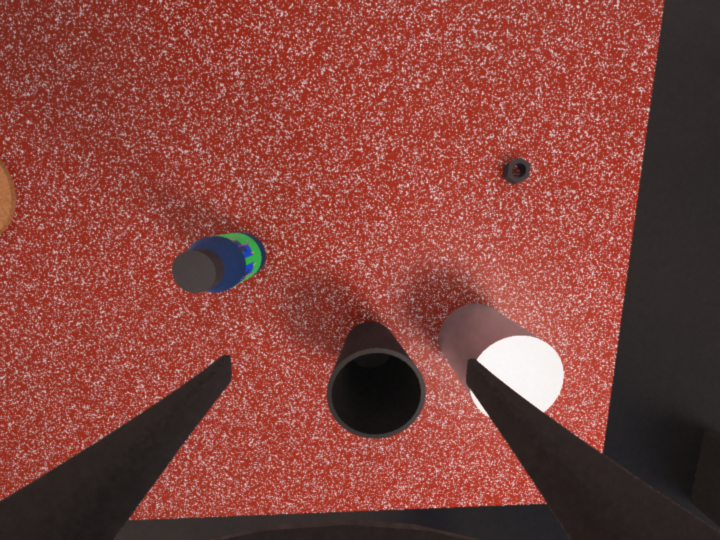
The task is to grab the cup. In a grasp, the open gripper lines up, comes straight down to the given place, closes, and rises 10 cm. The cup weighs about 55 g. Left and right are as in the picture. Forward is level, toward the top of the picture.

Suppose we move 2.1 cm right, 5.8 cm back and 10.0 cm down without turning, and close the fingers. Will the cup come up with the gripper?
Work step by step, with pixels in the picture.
Open fingertips: (312, 372) and (441, 374)
Their height above the table: 5.9 cm
Way in: clear.
The fingers overlap it by 2.5 cm from their tips.
Width at the pads: 7.0 cm
Once gripped, the pads press on it head-on.
Weight: about 55 g
Center of mass: (372, 365), 0.3 cm horizontally from the middle of where it's gripped
The pads can hold that.
Answer: Yes

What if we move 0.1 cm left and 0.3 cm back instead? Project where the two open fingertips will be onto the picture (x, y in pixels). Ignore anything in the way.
(230, 373) and (465, 376)
